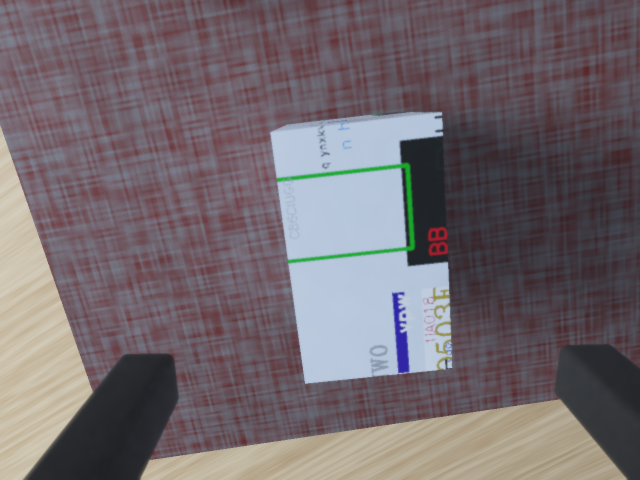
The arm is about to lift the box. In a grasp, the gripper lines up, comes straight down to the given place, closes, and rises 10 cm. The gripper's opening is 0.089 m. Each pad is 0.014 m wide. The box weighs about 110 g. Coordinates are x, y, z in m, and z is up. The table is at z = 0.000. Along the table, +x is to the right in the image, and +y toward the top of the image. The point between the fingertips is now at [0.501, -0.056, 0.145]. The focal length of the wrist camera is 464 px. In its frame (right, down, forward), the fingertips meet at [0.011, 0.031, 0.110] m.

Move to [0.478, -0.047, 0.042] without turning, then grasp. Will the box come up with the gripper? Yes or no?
No

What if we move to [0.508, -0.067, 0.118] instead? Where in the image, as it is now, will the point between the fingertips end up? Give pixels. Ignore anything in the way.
[380, 356]

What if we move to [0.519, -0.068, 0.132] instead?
[428, 385]
